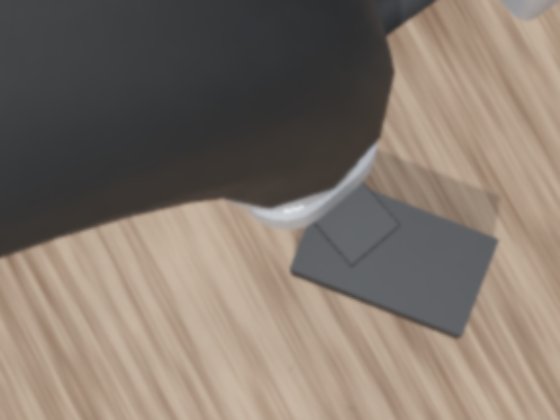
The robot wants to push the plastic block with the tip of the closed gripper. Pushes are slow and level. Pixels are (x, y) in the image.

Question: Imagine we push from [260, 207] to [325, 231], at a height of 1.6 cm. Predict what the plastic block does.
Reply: It slides along with almost no turn.
